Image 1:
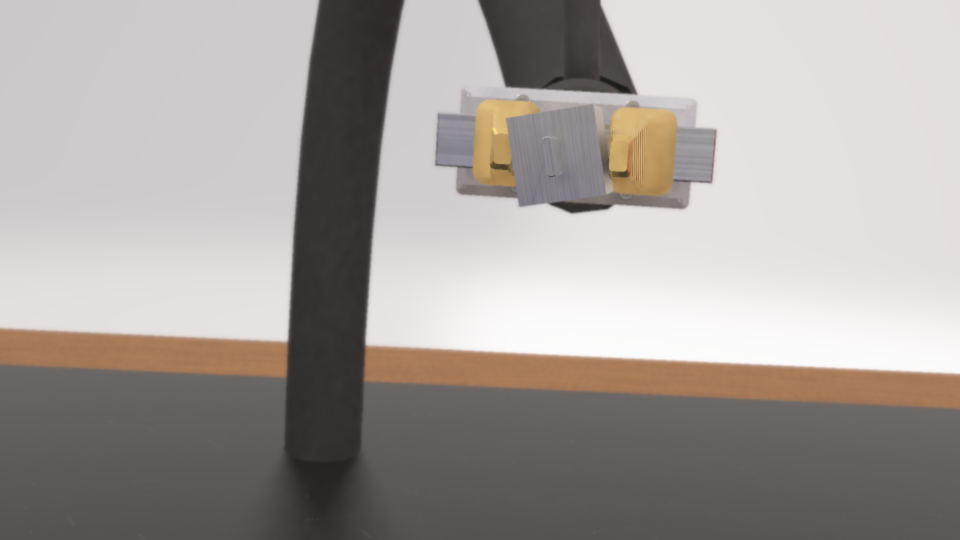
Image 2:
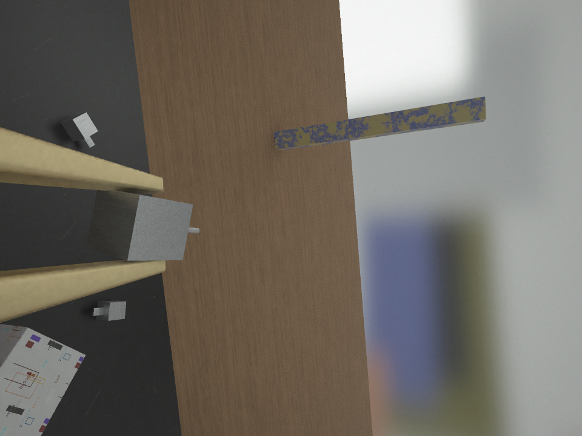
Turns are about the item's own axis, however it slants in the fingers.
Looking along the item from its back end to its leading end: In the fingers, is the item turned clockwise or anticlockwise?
Clockwise

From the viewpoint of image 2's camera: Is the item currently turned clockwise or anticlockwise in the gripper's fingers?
Clockwise
